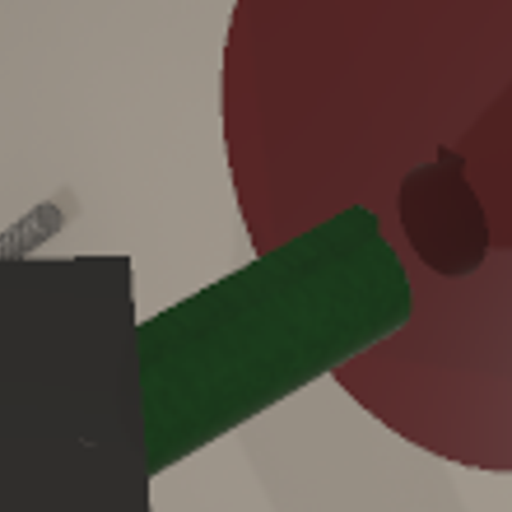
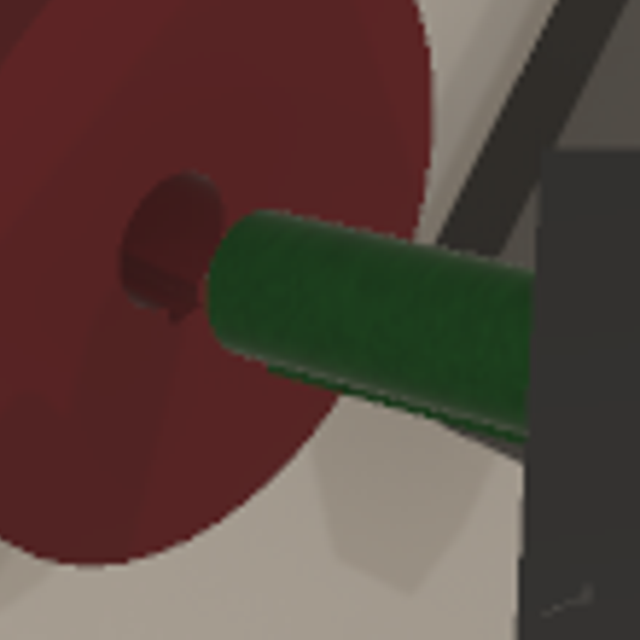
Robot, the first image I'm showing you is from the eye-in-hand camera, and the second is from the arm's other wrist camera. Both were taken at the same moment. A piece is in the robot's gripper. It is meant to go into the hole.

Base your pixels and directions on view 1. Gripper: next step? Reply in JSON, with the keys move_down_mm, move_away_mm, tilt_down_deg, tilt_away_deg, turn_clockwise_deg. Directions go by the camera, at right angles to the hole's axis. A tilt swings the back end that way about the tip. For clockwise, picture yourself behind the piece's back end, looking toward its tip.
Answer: {"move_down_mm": -1.2, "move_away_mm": 0.0, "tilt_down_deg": -4, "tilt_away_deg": -9, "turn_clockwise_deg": 0}
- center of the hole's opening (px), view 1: [442, 220]
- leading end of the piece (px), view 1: [374, 272]
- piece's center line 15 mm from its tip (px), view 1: [193, 376]
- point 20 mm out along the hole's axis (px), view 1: [223, 321]
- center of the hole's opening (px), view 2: [172, 241]
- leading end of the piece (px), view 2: [252, 281]
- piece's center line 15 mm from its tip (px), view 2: [468, 335]
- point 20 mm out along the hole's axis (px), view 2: [439, 368]
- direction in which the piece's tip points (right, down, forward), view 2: [-0.83, -0.22, 0.51]
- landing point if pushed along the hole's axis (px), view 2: [159, 236]
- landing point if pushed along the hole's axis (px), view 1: [450, 236]
